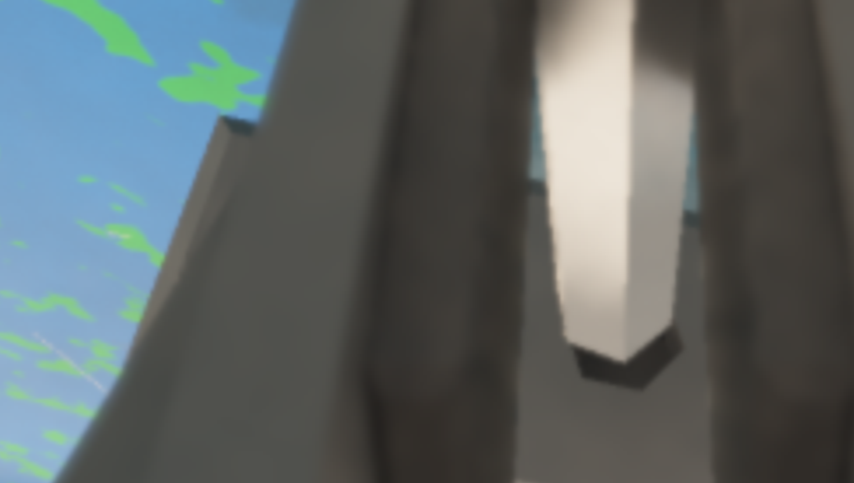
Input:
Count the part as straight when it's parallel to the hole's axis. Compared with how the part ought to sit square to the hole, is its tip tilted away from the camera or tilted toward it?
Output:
Away from the camera

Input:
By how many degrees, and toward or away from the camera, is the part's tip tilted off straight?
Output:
5.7 degrees, away from the camera.

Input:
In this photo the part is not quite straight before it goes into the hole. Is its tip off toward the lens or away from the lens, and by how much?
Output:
Away from the lens, 5.7°

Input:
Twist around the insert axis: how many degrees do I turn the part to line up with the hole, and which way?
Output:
7.3°, counterclockwise

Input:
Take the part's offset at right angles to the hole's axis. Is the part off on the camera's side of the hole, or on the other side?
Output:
the camera's side

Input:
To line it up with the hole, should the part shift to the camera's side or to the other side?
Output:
the other side
